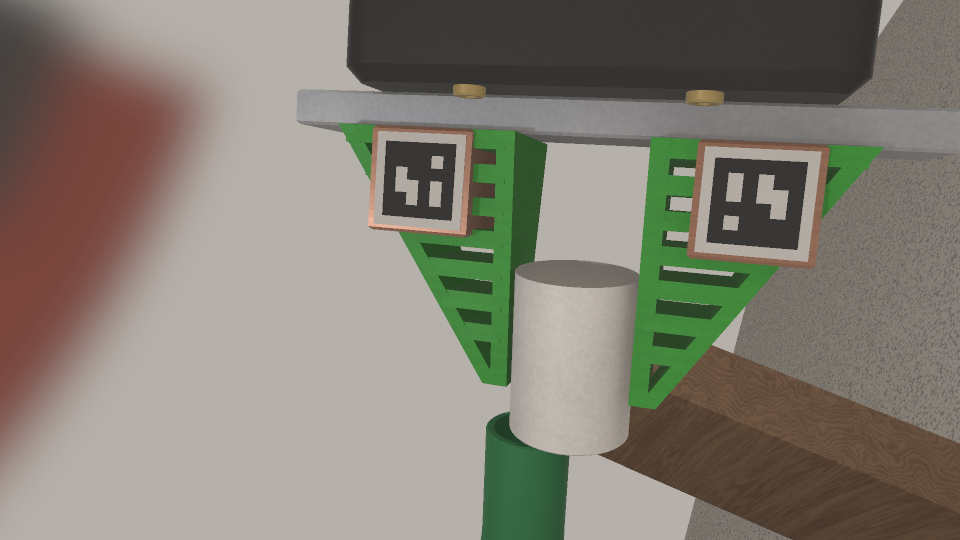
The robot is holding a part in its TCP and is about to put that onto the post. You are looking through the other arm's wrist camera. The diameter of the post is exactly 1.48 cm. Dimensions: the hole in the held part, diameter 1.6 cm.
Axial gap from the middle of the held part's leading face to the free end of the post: 0 mm

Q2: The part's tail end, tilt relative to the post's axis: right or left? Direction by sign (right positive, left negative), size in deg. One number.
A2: -1
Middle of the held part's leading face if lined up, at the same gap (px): (528, 425)
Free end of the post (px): (528, 427)
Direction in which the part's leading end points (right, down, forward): [-0.02, 0.98, 0.22]
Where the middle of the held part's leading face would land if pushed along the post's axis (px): (568, 430)
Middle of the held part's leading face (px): (568, 428)
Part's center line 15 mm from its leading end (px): (572, 346)
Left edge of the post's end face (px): (486, 424)
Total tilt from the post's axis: 1°
